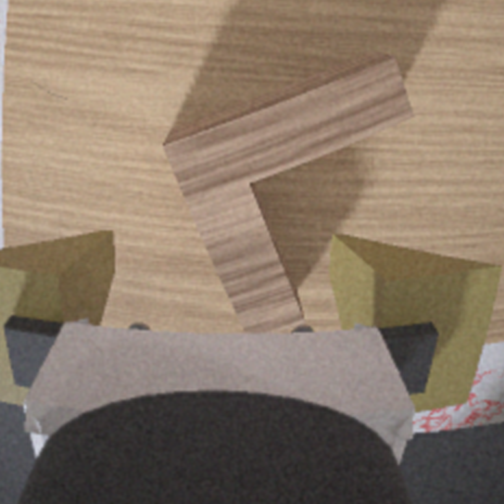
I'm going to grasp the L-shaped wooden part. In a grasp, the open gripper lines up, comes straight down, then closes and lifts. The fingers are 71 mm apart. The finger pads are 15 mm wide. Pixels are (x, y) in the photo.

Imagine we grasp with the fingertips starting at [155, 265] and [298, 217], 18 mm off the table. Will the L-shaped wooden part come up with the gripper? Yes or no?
Yes
